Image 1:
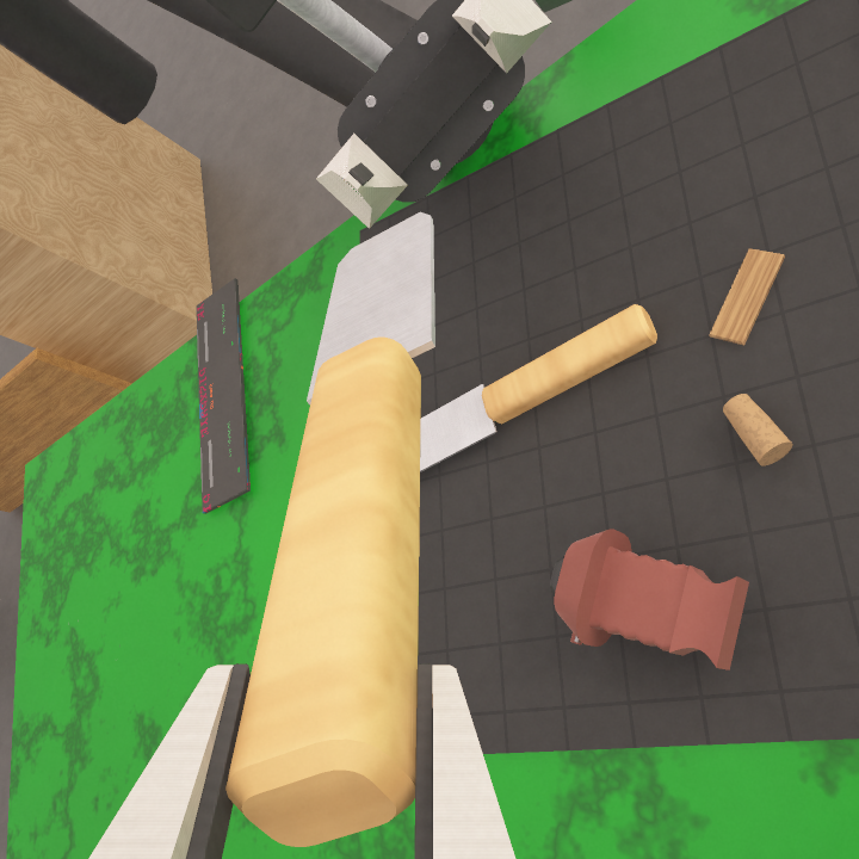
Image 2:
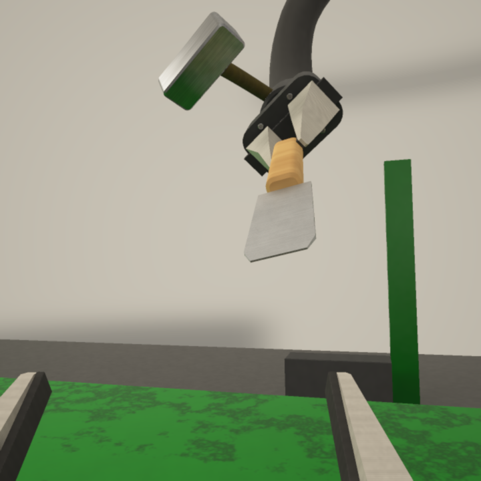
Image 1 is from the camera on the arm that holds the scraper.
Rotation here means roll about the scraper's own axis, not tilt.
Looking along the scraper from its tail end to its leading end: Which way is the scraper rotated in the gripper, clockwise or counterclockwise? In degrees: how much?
Counterclockwise, 29°
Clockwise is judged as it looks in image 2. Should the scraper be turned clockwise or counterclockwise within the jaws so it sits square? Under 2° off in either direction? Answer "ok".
Counterclockwise
